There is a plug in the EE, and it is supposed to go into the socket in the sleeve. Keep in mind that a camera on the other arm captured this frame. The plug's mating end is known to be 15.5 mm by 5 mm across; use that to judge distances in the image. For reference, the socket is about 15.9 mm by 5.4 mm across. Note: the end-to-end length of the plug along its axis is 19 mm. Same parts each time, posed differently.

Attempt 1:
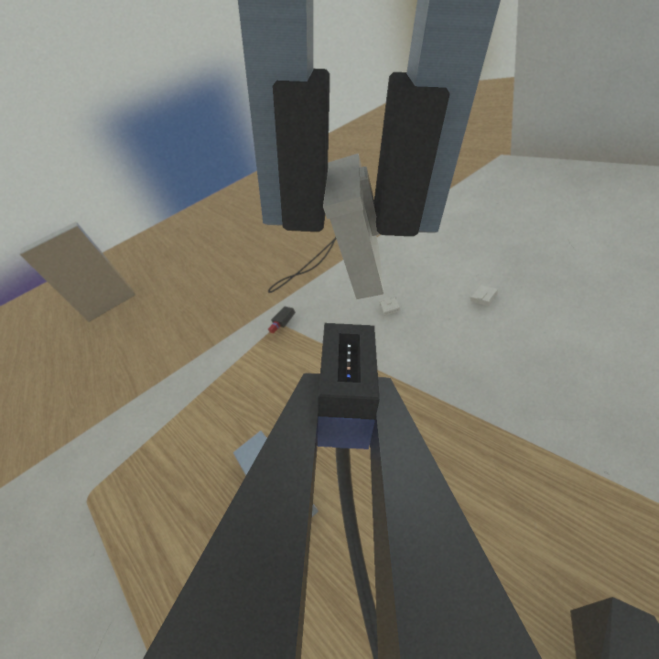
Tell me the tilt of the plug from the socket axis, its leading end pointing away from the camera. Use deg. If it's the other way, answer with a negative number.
3
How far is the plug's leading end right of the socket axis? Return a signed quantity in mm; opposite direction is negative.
2.1
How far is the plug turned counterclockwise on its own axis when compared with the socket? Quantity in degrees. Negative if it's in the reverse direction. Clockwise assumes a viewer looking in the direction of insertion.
0
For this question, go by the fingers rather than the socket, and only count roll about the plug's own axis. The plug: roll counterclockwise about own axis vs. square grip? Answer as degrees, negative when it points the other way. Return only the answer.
0
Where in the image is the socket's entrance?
(349, 356)

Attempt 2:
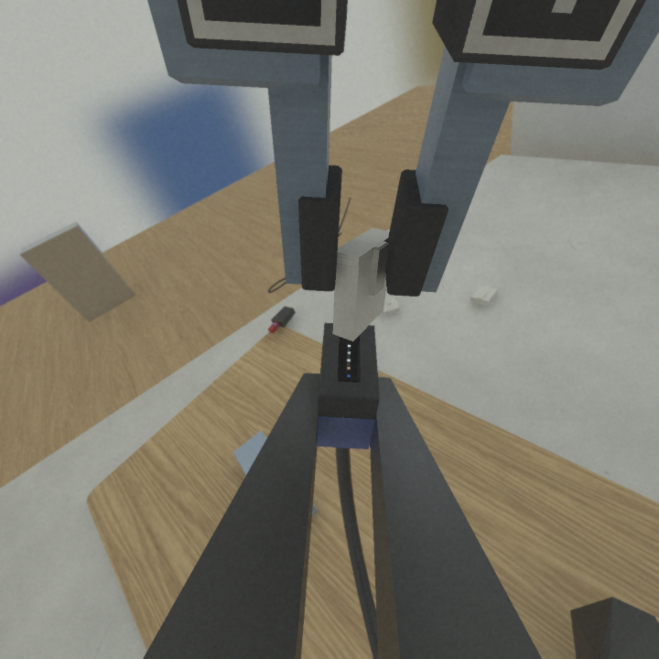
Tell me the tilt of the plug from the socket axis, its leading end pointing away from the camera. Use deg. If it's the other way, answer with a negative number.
-11
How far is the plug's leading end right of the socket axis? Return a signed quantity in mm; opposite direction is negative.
1.5
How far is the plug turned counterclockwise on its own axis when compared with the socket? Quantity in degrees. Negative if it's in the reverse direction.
-29
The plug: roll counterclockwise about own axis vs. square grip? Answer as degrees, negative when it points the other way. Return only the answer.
-29
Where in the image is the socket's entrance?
(349, 356)

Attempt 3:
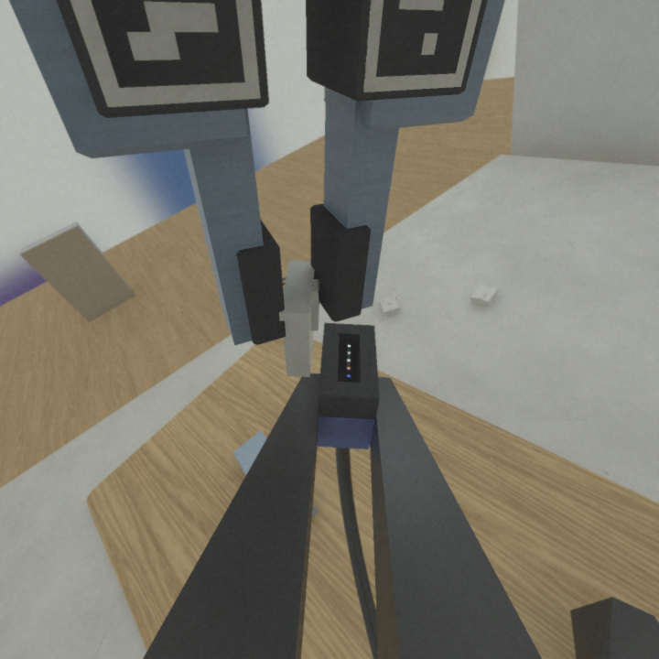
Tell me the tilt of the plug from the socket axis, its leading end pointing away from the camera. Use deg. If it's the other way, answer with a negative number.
-1
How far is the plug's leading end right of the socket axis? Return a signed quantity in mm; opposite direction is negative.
-11.5
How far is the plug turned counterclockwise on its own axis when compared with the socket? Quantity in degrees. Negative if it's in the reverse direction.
1
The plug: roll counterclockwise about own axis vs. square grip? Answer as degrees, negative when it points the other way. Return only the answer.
-26
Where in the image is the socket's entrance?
(349, 356)

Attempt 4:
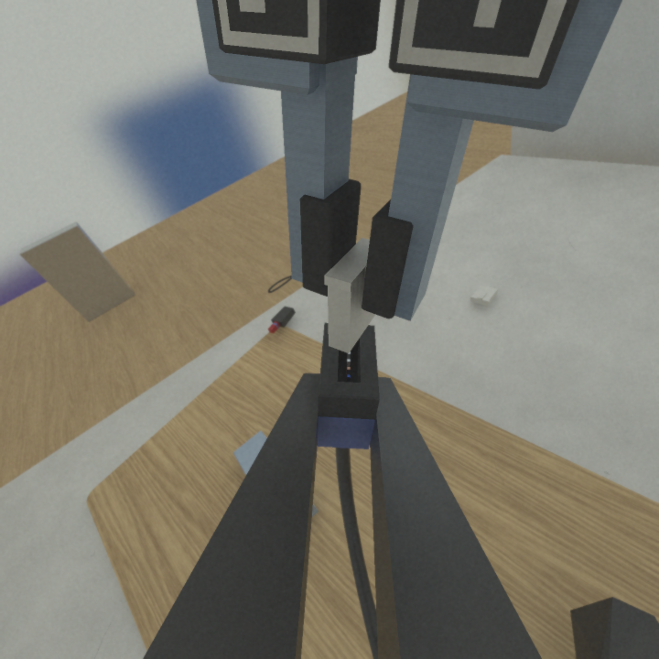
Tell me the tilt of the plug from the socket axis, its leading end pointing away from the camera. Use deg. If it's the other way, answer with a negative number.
-2
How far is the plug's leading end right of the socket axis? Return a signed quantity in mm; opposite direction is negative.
0.4
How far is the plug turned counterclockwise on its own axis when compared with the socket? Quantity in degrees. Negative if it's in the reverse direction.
-26
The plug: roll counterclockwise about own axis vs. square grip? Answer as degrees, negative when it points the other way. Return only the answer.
0
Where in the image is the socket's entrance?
(349, 356)

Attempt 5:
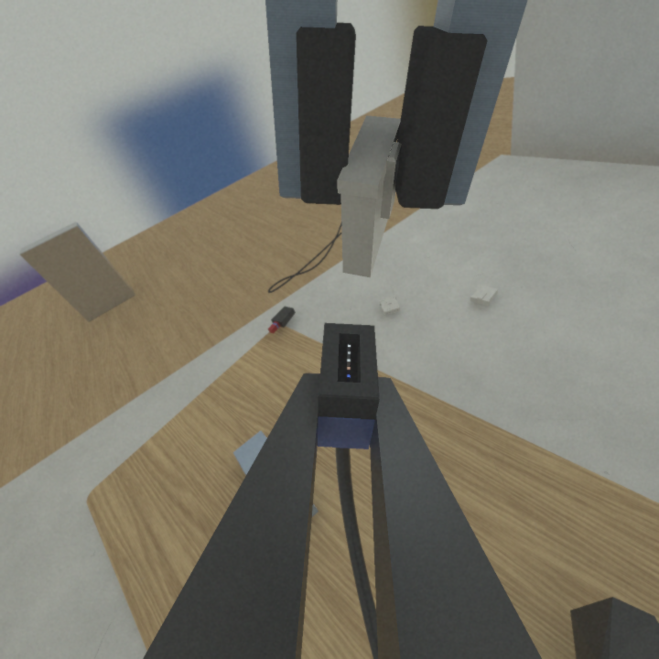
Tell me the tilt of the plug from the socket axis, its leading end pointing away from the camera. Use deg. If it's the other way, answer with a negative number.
14
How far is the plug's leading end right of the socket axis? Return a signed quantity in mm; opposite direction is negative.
1.1
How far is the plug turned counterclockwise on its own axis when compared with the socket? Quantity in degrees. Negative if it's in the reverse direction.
-14
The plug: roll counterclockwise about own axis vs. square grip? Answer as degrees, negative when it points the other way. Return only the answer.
-14
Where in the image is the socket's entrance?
(349, 356)

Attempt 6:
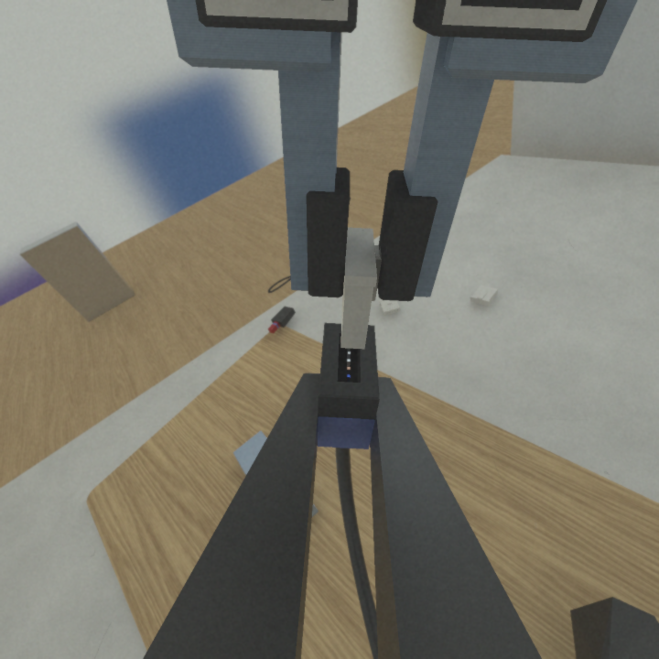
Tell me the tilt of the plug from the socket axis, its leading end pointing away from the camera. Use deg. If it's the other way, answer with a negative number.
0
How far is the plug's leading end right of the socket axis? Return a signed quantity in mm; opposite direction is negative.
0.0
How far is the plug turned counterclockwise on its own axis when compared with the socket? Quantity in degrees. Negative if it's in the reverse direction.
0
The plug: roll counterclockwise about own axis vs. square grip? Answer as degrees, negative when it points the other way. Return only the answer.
0
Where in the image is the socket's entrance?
(349, 356)
